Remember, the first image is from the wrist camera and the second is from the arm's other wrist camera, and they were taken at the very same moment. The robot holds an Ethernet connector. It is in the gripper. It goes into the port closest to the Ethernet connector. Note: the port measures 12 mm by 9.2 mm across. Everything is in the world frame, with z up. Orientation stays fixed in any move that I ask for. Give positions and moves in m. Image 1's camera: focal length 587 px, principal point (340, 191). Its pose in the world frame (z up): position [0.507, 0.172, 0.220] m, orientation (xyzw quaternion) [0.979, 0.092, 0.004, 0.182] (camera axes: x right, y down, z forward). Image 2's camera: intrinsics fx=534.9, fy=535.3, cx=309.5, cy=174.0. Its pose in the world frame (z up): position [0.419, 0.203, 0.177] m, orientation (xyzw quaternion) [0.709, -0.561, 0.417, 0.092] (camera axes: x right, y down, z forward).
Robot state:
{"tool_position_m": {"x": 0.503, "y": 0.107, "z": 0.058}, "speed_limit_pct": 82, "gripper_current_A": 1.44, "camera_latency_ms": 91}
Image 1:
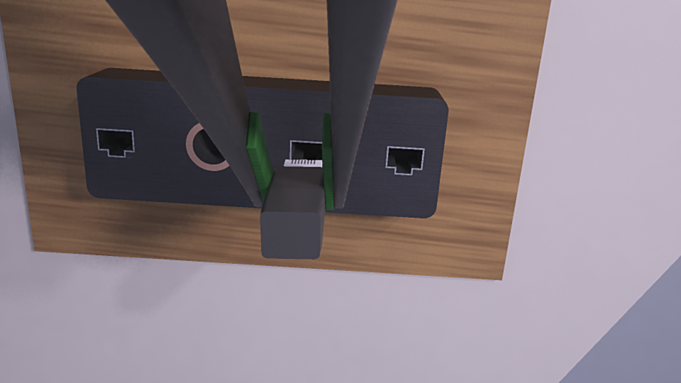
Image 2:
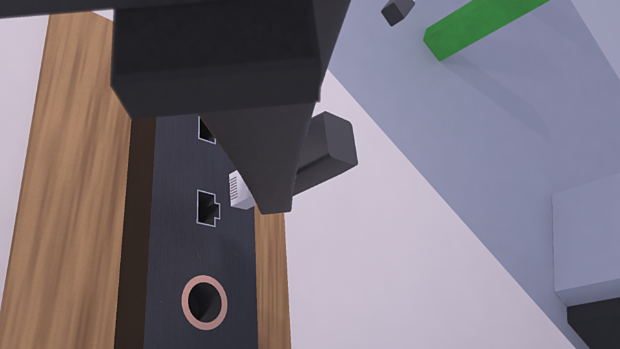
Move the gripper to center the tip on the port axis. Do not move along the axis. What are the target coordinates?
{"x": 0.503, "y": 0.107, "z": 0.058}
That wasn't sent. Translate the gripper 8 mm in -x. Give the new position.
{"x": 0.495, "y": 0.107, "z": 0.058}
